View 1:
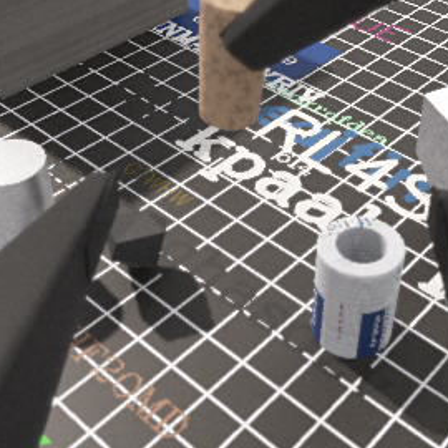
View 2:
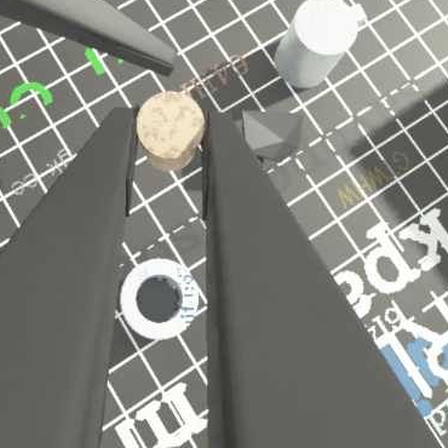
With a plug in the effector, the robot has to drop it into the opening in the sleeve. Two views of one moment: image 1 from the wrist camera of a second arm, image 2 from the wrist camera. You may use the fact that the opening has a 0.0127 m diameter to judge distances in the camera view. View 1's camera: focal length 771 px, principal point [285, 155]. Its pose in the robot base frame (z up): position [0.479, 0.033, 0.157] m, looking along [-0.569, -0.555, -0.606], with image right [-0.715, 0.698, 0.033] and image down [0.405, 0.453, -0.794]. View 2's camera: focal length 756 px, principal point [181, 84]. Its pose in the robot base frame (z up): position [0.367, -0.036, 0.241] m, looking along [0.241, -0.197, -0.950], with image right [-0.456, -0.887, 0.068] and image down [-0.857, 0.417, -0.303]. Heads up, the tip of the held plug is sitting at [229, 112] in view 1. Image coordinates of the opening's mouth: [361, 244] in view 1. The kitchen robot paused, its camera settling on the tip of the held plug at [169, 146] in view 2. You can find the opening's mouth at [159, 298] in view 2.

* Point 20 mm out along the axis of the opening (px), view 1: [369, 179]
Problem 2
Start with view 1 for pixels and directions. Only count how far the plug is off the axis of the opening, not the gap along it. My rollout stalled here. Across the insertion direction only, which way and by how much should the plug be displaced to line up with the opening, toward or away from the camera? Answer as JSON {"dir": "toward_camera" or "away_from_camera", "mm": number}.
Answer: {"dir": "away_from_camera", "mm": 10.8}
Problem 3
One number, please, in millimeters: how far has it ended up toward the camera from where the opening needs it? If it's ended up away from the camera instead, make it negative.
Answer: +10.8 mm
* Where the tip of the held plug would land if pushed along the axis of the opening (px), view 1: [231, 269]
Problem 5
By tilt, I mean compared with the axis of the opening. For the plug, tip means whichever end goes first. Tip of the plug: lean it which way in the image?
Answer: Right
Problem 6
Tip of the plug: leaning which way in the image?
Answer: Left
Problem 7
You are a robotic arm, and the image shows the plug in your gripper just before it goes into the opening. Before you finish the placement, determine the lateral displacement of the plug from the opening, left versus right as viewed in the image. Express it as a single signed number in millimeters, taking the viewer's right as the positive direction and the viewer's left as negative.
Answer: -30.0 mm
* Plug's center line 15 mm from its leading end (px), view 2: [170, 134]
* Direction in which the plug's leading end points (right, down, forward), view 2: [-0.02, 0.24, 0.97]
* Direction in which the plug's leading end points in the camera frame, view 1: [-0.11, 0.78, 0.62]
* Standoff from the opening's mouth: 43.3 mm
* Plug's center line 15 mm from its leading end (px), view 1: [234, 45]
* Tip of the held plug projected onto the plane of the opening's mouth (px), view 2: [161, 180]
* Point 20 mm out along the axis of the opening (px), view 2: [162, 295]
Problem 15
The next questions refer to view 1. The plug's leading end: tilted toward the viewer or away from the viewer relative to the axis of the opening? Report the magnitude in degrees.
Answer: 1° away
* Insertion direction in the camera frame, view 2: [-0.07, 0.30, 0.95]
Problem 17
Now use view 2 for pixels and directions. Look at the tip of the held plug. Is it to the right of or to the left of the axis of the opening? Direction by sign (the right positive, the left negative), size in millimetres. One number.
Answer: 0.3
